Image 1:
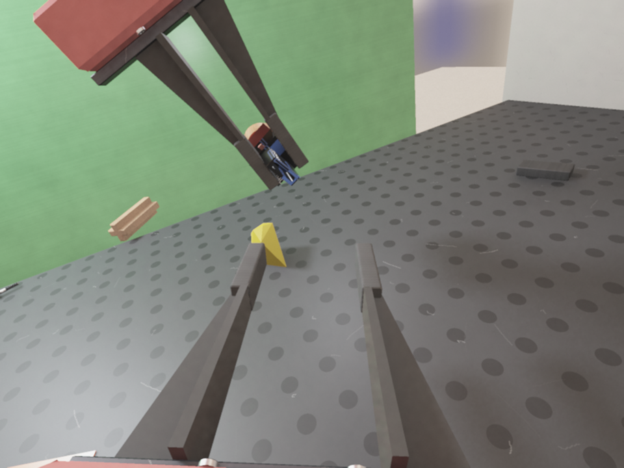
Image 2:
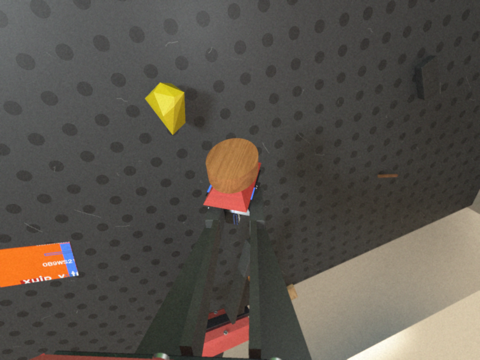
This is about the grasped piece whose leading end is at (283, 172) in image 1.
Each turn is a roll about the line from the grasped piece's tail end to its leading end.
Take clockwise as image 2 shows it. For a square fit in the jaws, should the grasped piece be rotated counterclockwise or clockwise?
Counterclockwise
